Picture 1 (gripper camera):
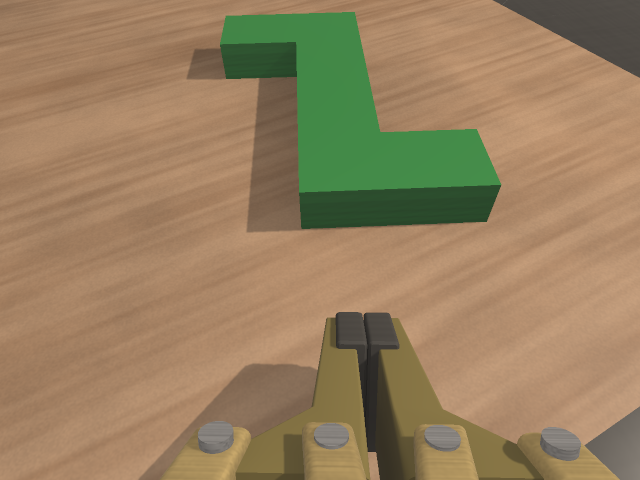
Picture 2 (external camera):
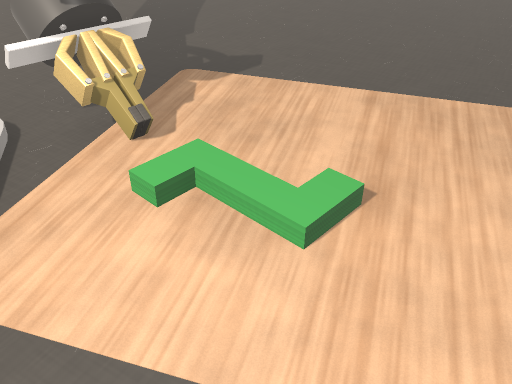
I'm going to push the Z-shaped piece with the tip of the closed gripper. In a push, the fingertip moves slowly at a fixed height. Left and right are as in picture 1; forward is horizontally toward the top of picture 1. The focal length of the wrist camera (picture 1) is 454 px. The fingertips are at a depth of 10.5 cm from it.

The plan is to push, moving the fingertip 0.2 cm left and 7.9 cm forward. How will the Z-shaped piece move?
It slides along with almost no turn.

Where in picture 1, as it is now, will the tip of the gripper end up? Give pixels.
[342, 147]

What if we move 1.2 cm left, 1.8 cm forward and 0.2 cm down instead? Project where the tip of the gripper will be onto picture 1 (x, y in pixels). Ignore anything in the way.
[309, 299]
